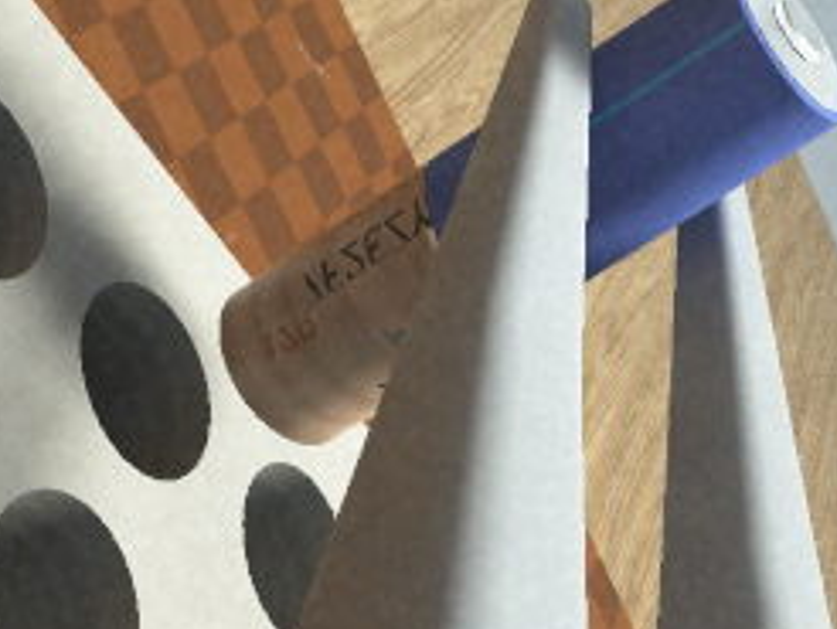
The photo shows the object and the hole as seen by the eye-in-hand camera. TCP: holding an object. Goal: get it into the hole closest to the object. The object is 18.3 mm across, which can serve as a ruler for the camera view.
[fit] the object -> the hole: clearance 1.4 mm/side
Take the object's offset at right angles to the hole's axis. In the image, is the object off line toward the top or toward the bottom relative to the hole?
Toward the bottom
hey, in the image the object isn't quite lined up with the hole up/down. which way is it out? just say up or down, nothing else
down
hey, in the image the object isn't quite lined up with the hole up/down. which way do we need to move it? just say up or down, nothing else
up
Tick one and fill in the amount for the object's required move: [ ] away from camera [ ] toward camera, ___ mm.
Toward camera, 5.5 mm
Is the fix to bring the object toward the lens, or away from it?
Toward the lens, 5.5 mm.
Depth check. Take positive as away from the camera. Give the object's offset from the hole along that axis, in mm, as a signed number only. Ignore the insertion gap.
+5.5
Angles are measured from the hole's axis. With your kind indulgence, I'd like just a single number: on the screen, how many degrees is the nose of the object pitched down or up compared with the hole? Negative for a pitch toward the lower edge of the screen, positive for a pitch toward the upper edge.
-11°
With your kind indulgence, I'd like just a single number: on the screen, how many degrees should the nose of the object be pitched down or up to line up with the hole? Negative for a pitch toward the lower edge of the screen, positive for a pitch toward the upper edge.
+11°
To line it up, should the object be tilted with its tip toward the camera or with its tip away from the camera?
Tilt it 6° with its tip toward the camera.
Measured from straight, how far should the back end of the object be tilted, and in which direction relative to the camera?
6°, away from the camera
